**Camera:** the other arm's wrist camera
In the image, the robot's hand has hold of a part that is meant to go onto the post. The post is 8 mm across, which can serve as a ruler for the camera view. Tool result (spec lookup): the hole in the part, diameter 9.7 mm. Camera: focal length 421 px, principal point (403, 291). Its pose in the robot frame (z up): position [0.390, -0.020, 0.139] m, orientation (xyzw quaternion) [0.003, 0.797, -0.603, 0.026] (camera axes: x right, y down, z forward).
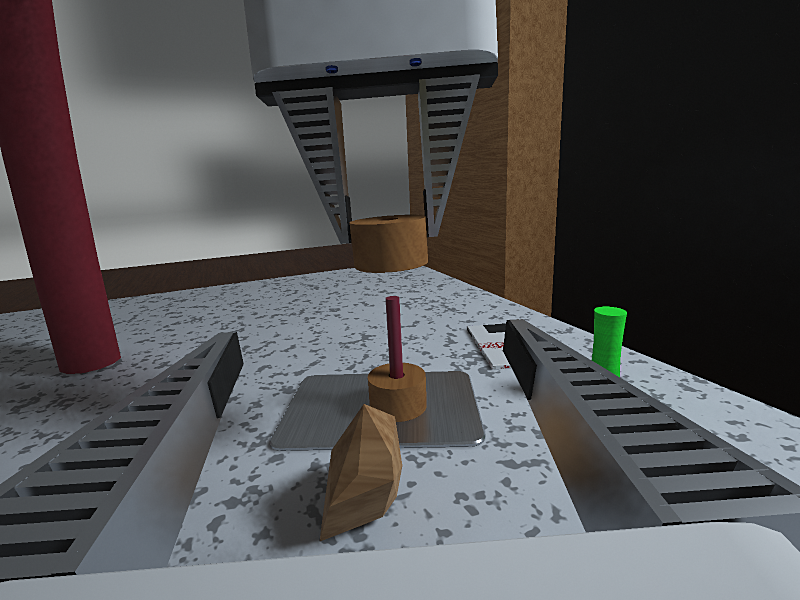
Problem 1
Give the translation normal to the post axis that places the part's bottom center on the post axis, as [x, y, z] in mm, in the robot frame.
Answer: [2.8, -34.4, 0.0]
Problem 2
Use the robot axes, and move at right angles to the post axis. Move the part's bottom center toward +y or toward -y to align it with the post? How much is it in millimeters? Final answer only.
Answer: 34.4 mm -y
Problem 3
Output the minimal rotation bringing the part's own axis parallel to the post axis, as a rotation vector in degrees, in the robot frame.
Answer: [0, -2, 0]
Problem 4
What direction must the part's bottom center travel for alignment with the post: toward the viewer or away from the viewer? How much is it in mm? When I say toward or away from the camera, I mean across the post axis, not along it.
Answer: 34.5 mm away
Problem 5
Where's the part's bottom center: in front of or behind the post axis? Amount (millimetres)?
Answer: 34.5 mm in front
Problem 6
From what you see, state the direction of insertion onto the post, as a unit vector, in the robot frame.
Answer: [0.00, 0.00, -1.00]
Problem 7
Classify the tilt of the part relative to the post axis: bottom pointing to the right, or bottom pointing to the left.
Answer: right
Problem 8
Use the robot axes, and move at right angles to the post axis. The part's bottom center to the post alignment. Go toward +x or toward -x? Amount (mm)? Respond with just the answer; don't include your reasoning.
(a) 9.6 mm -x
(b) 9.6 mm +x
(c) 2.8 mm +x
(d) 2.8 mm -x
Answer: c
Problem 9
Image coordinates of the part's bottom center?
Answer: (391, 264)
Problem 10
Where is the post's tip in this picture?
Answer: (392, 297)
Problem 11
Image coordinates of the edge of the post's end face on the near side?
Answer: (392, 299)
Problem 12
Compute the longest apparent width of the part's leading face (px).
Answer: 74
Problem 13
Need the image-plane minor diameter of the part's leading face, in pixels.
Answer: 15
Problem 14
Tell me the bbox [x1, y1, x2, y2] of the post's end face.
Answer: [385, 295, 399, 299]
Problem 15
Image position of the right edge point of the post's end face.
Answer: (399, 297)
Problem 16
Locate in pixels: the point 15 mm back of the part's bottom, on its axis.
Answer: (388, 232)
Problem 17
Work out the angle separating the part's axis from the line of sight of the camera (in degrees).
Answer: 78
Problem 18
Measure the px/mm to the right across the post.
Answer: 1.8
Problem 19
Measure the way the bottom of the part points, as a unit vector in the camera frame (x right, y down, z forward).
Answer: [0.08, 0.96, 0.27]
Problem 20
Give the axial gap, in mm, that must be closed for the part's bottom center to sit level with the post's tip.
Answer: 26.6 mm
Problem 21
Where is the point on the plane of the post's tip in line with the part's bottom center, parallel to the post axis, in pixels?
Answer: (394, 317)
